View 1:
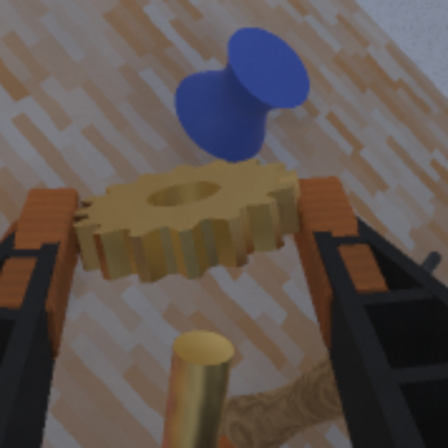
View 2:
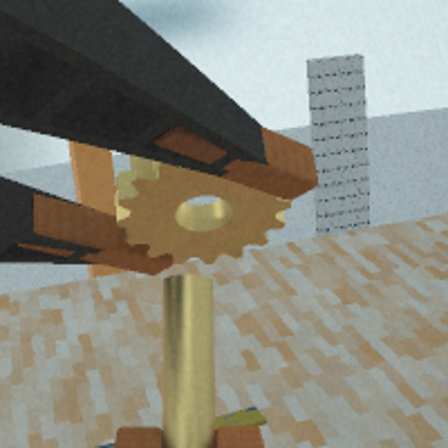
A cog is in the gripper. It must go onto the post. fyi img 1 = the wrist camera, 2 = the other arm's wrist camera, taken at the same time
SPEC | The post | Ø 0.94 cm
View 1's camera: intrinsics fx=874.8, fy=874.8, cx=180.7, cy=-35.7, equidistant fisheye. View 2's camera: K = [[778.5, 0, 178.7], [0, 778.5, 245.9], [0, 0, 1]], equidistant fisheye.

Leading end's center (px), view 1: (191, 236)
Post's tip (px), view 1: (203, 347)
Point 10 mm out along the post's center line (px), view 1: (210, 294)
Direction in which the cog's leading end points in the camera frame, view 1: [0.19, 0.98, 0.02]
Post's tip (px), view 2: (187, 281)
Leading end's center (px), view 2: (204, 214)
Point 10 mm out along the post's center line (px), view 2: (187, 230)
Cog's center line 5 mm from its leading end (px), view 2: (202, 195)
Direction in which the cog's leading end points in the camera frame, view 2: [0.07, 0.80, -0.59]
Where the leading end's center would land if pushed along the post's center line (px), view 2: (205, 291)
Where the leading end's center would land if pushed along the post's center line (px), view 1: (181, 320)
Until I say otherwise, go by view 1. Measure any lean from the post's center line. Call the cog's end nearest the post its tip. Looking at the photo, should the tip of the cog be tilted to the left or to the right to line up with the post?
To the left.
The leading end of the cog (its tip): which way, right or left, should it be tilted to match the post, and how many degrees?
Left, 17.0°
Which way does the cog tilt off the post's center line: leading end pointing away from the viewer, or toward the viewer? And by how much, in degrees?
Toward, 7.7°
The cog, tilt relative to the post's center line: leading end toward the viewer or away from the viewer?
Toward
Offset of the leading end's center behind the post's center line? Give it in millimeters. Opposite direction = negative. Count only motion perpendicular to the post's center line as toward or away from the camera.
7.0
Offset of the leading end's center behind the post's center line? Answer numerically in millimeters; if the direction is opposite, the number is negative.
7.0
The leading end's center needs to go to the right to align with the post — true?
Yes
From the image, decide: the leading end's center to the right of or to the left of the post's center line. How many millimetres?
Left, 3.9 mm
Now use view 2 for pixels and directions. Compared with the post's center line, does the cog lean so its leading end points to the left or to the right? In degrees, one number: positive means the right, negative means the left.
4.0
